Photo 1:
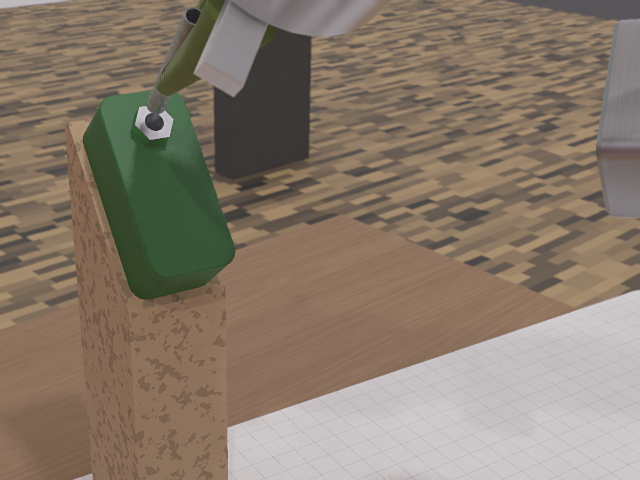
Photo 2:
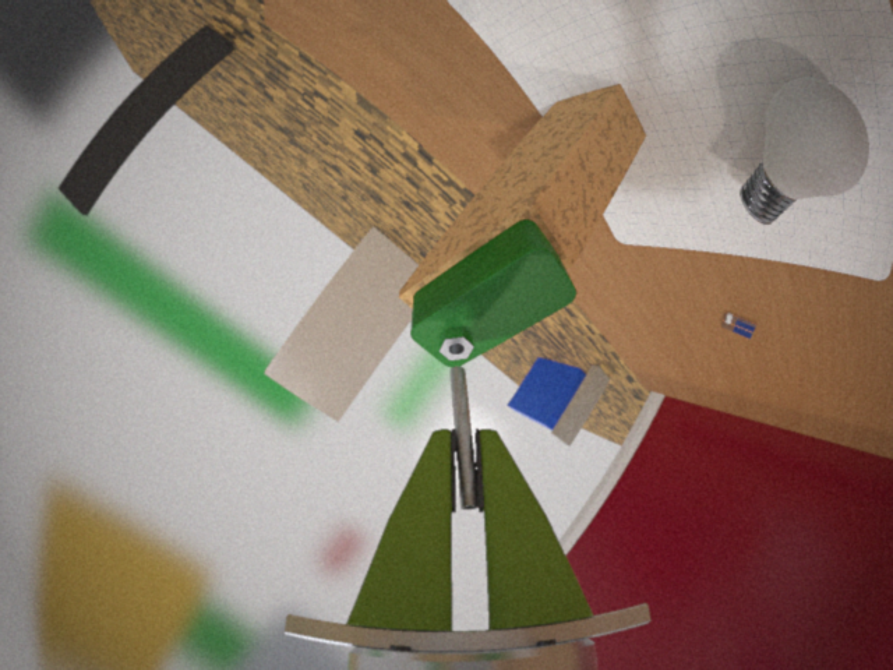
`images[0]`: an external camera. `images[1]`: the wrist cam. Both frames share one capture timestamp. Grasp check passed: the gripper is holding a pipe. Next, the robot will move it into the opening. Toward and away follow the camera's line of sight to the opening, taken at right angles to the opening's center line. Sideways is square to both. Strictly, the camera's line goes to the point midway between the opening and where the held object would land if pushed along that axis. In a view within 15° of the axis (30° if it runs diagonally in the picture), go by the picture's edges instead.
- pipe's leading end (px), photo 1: (155,105)
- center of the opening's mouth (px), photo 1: (154,121)
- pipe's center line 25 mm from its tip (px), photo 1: (172,67)
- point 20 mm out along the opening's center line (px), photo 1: (173,94)
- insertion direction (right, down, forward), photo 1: [-0.43, 0.33, 0.84]
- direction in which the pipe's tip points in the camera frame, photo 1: [-0.34, 0.34, 0.87]
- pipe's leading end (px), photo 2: (457,371)
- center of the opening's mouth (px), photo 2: (456,349)
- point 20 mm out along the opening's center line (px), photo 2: (458,388)
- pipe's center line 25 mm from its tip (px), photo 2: (462,428)
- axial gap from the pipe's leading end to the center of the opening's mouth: 9 mm
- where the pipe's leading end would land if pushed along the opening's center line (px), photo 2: (456,353)
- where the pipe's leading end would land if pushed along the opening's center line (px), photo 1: (147,118)

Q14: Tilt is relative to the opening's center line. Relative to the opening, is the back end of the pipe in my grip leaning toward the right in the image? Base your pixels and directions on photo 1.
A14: No

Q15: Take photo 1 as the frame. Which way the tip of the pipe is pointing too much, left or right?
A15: It points too much to the right.

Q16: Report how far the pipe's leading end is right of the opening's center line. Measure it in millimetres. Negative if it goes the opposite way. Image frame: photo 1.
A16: -3

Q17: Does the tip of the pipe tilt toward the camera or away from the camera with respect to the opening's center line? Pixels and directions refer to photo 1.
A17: away

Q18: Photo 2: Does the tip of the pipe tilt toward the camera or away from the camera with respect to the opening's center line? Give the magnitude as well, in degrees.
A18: toward, 5°

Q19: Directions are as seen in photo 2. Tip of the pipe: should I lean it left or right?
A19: Right.
